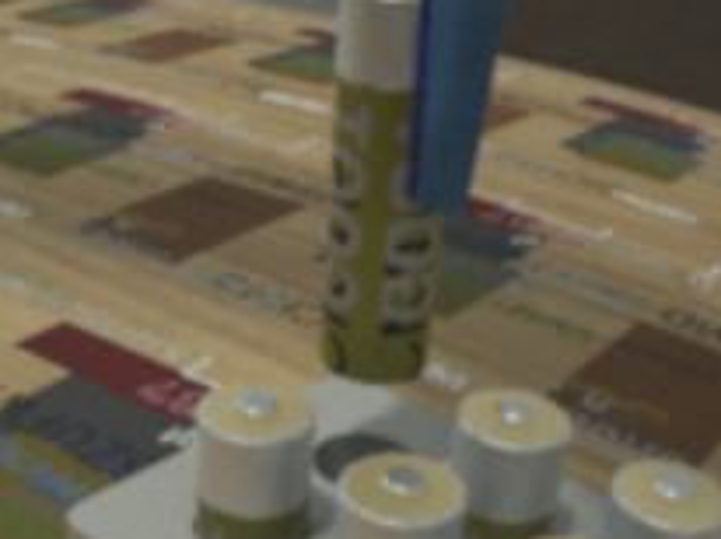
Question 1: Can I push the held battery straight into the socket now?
Yes. It's lined up and straight, so guide it straight in.
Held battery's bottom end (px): (373, 361)
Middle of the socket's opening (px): (364, 461)
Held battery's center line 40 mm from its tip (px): (396, 66)
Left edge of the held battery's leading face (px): (319, 356)
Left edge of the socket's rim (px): (310, 455)
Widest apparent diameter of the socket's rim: 108 px
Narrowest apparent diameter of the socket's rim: 58 px
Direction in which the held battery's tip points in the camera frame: [0.00, 0.83, 0.56]
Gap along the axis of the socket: 15.8 mm
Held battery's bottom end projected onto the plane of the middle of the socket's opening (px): (363, 461)
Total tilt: 0 degrees
